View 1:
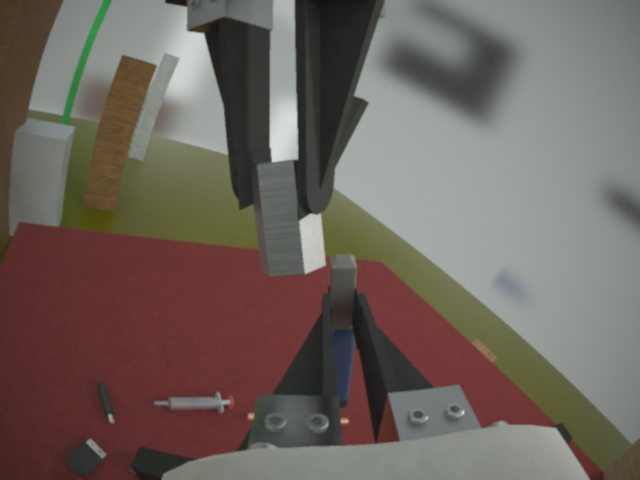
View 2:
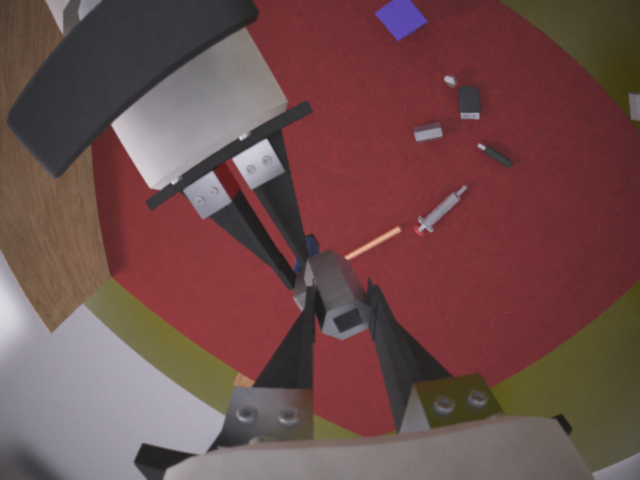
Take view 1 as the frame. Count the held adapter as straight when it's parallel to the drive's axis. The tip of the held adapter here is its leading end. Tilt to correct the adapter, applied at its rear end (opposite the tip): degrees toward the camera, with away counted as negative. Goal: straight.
17°

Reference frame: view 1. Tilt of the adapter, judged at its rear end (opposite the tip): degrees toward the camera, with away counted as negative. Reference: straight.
-17°

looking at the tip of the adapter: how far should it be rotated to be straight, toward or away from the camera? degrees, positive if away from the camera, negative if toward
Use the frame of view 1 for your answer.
+17°

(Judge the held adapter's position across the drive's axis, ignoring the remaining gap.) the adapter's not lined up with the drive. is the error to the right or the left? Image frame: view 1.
to the left

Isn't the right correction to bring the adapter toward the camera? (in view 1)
No

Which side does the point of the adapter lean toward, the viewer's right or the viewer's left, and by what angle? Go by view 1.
The viewer's right, 6°

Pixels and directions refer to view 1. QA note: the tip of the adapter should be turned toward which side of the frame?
Left
